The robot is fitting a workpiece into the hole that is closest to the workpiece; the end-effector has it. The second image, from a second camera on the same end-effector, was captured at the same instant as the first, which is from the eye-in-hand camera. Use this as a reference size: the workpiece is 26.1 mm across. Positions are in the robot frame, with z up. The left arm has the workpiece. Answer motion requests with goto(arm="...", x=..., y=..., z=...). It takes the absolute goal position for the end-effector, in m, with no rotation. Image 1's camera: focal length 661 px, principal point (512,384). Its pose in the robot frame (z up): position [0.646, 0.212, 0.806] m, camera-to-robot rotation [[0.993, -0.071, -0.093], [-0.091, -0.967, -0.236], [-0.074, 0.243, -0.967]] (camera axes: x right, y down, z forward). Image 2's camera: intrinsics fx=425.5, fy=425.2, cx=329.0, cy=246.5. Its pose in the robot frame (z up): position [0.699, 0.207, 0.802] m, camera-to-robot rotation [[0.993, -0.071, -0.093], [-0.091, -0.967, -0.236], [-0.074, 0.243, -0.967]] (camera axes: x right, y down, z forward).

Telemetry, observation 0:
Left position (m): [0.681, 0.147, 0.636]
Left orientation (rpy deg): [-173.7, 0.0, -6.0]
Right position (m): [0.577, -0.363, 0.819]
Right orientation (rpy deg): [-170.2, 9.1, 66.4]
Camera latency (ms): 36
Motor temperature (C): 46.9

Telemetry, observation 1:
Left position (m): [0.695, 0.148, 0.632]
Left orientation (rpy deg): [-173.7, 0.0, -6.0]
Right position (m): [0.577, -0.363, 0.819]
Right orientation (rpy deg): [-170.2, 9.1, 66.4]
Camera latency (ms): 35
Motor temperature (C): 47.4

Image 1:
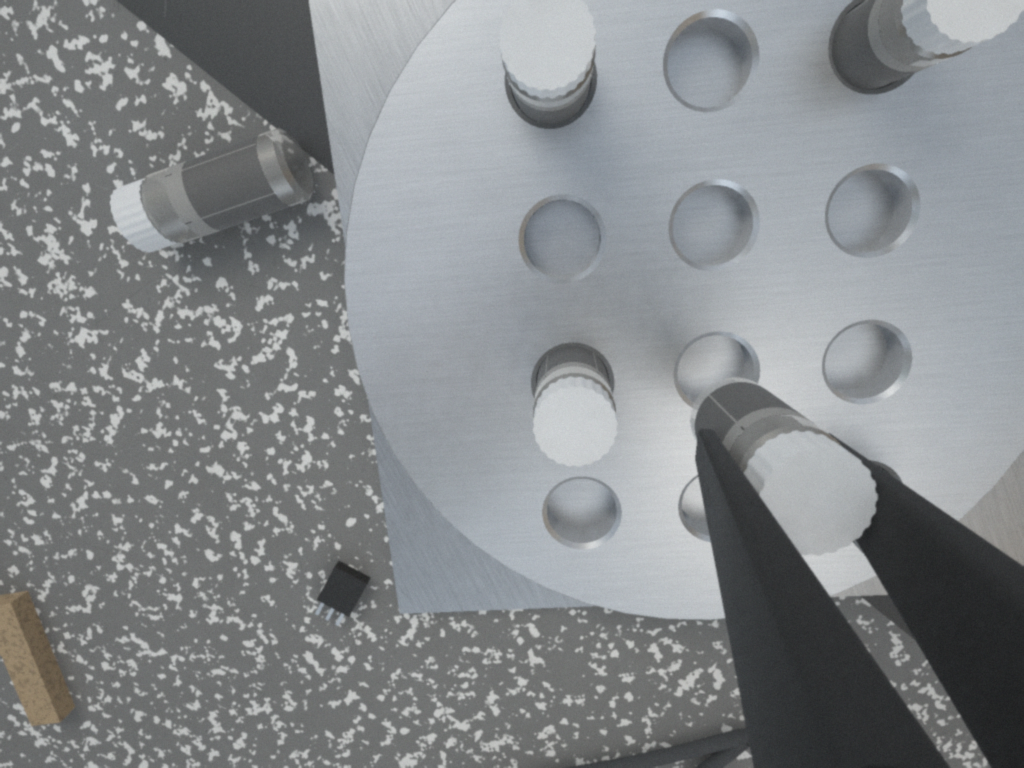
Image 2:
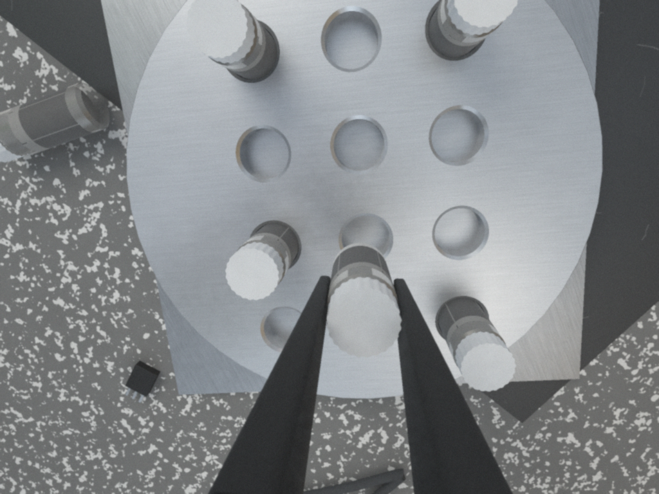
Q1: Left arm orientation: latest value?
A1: [-173.7, 0.0, -6.0]
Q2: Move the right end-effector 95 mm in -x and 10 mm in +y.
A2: goto(arm="right", x=0.482, y=-0.353, z=0.819)
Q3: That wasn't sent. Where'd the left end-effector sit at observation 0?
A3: [0.681, 0.147, 0.636]
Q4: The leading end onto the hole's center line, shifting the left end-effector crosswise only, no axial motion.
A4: goto(arm="left", x=0.699, y=0.153, z=0.632)
